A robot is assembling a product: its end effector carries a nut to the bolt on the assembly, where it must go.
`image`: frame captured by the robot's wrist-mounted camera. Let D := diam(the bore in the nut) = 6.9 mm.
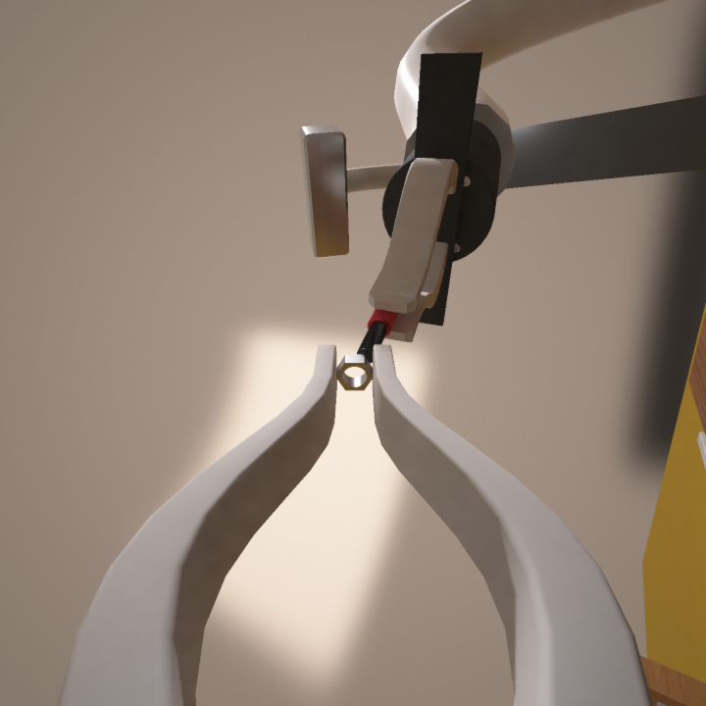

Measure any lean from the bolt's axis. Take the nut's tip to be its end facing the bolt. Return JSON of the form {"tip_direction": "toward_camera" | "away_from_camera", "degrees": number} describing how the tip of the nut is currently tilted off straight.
{"tip_direction": "away_from_camera", "degrees": 16}
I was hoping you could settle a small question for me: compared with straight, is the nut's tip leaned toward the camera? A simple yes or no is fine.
No
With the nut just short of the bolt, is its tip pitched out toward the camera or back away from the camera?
Back away from the camera
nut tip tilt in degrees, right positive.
-13
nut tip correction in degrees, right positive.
13
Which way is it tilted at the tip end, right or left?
left
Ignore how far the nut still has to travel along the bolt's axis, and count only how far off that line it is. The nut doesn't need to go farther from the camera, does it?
No, it doesn't.
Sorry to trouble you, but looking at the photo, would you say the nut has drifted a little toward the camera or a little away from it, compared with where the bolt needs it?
away
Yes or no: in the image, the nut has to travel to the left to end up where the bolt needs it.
No
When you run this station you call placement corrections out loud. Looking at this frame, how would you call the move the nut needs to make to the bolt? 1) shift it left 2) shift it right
2
